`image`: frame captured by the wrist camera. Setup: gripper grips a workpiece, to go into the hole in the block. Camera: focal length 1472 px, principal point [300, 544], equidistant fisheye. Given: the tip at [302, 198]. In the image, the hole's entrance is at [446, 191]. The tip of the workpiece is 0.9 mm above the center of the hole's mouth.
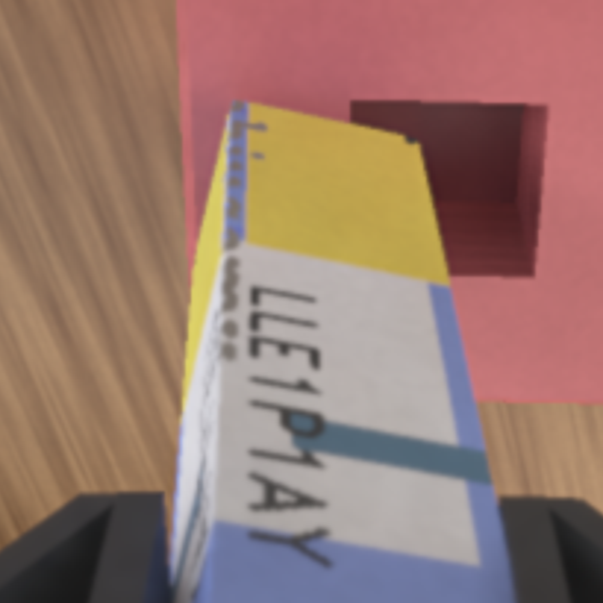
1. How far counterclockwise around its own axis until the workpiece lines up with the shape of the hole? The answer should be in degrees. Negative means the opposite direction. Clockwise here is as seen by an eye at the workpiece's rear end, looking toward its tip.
13.9

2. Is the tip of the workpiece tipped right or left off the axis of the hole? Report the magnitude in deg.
left, 2.5°

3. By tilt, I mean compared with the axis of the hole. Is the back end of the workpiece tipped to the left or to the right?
right

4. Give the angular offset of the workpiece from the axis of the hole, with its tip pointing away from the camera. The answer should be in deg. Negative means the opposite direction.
-1.0

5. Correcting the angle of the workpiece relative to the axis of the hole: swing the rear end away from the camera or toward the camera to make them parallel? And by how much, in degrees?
toward, 1.0°

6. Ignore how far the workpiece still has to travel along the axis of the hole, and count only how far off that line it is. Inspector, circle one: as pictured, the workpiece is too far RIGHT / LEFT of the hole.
Left

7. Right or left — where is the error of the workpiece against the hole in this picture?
Left
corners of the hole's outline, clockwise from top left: [350, 99], [549, 104], [534, 278], [348, 274]
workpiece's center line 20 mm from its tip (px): [311, 355]
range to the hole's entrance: 10.0 cm
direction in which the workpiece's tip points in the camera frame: [-0.02, -0.63, 0.78]
